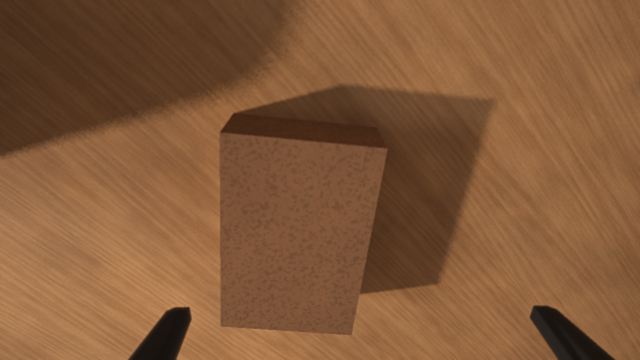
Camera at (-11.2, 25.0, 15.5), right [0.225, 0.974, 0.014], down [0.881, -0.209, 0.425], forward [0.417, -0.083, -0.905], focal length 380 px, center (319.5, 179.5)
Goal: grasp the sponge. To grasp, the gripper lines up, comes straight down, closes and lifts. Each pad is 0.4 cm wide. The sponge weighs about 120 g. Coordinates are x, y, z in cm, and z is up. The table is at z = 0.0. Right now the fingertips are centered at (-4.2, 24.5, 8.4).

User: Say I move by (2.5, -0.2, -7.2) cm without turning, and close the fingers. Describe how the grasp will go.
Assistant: A finger hits the sponge on the way in.

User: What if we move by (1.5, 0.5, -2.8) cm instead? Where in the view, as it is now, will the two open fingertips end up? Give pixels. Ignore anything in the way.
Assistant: (249, 280) and (502, 279)

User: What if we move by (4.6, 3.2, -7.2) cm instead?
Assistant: (340, 256) and (520, 255)

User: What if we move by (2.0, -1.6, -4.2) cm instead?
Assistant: (202, 275) and (426, 275)
